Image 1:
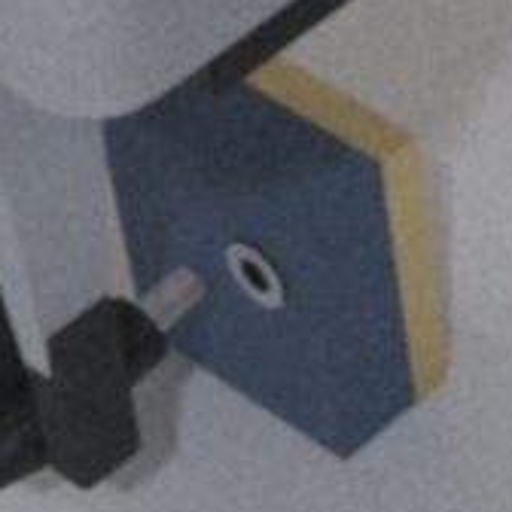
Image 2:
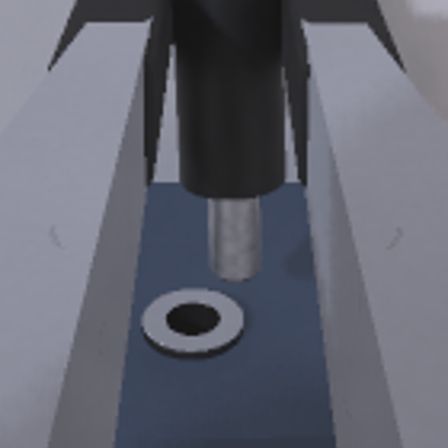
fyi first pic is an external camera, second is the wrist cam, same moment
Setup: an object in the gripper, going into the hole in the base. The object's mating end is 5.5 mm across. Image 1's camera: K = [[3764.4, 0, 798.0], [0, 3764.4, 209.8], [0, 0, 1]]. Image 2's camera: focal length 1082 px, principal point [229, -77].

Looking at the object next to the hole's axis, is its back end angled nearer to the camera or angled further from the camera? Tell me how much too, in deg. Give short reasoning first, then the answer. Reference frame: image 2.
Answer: If it were straight, the object would be seen about 57° from end-on
It's seen about 62° from end-on
Its back end leans 62 - 57 = 5° further from the camera, so its leading end points nearer to the camera
=> 5° further

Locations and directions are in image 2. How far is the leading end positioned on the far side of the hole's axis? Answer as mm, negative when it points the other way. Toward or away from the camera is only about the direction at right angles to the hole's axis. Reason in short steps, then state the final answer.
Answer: Image 2: leading end at [236, 274], hole at [193, 319]
Image 1: leading end at [194, 277], hole at [254, 275]
Let g be the gap along the axis, d the offset away from image 2's camera, and s the offset to the right in image 2
s ≈ 4.7 mm
In image 2 it looks 4.5 mm out along the axis: 0.82 g + 0.58 d - 0.01 s = 4.5
In image 1 it looks -5.0 mm across the axis (down is positive): 0.63 d - 0.78 s = -5.0
Solving: g = 7.0 mm, d = -2.1 mm
=> -2.1

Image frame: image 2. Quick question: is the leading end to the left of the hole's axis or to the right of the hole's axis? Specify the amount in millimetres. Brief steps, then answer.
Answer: Leading end at [236, 274], hole at [193, 319]
Gap along the axis ≈ 7.0 mm
Pushed straight in, it lands at [235, 330]
Its miss has a component of 42.9 px to the right
Scale that way ≈ 9.11 px/mm
Offset = 42.9 / 9.11 = 4.7 mm
=> 4.7 mm right

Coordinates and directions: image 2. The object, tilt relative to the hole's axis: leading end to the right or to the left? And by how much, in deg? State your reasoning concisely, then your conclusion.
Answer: Leading end at [236, 274]
20 mm back along its center line: [230, 95]
If it were straight, that would be at [237, 101]
The difference has a component of 7.1 px to the left
At about 9.7 px/mm, that's 7.1 / 9.7 = 0.7 mm
Its back end leans asin(0.7 / 20) = 2° that way, so its leading end points to the right
=> 2° right
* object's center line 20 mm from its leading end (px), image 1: [95, 368]
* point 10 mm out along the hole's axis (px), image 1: [203, 315]
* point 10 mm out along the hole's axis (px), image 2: [192, 238]
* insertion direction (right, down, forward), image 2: [0.00, 0.97, 0.26]
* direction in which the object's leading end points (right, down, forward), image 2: [0.03, 0.98, 0.18]
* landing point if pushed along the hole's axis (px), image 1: [230, 250]

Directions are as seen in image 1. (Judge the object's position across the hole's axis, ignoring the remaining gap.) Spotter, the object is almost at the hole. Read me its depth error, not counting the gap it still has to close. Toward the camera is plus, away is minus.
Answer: -1.3 mm

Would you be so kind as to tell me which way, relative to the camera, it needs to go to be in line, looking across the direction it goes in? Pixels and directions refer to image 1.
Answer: Toward the camera

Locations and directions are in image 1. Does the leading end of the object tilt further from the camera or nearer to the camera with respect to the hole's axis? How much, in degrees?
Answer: 2° nearer

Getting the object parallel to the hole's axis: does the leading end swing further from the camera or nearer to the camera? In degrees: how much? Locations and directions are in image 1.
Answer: 2° further
